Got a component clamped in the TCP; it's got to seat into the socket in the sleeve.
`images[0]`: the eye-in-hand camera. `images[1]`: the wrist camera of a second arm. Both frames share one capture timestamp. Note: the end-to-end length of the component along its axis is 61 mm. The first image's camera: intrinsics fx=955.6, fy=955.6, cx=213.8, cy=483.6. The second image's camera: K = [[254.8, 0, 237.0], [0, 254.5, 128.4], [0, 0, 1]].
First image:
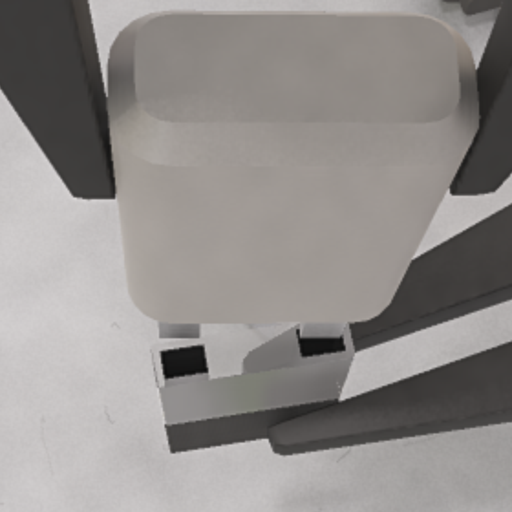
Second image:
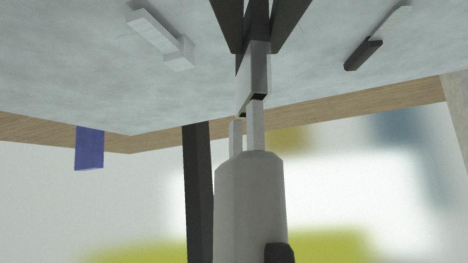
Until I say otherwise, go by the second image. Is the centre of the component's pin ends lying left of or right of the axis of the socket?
Left
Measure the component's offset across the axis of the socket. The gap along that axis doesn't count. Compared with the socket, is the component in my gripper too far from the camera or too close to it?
It's too close to the camera.
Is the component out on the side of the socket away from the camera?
No
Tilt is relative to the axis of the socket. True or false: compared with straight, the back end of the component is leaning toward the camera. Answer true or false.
true
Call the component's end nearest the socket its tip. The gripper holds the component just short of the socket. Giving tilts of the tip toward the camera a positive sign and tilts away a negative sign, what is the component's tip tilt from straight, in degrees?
-3°
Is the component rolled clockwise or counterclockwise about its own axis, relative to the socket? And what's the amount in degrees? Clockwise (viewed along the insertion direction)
Clockwise, 8°
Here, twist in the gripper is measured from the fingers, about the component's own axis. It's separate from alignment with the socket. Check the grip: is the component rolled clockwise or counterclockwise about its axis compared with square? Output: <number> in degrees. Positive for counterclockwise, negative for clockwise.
1
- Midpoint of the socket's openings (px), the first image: (252, 350)
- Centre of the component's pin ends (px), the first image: (249, 327)
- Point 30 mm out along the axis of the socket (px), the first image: (259, 263)
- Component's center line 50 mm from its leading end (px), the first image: (284, 136)
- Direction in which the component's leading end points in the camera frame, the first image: [-0.04, 0.24, 0.97]
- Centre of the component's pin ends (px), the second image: (243, 112)
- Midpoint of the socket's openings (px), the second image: (251, 107)
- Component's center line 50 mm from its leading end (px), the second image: (246, 251)
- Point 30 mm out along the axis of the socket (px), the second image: (252, 183)
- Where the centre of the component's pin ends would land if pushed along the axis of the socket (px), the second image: (243, 106)
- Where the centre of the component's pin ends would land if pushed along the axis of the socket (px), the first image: (249, 333)
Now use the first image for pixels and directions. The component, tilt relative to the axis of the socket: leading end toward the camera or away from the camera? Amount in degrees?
Toward, 1°
